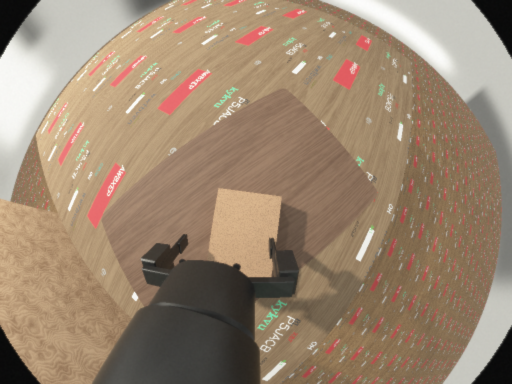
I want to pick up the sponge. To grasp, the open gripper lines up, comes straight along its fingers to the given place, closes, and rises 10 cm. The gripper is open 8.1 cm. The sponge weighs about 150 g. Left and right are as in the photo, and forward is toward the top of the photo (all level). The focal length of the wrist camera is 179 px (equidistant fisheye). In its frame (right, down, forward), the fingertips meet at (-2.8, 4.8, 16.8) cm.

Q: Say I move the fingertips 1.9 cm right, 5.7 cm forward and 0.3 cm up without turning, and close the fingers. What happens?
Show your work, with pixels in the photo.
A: Open fingertips: (206, 183) and (286, 184)
Their height above the table: 3.5 cm
Way in: clear.
Between the pads: nothing. They close 0.4 cm short of it.
Answer: The fingers miss it, and close on air.

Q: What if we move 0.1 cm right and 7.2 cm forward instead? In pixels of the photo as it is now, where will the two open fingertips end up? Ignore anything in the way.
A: (192, 170) and (268, 171)

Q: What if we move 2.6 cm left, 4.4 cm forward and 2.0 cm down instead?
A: (176, 200) and (243, 201)
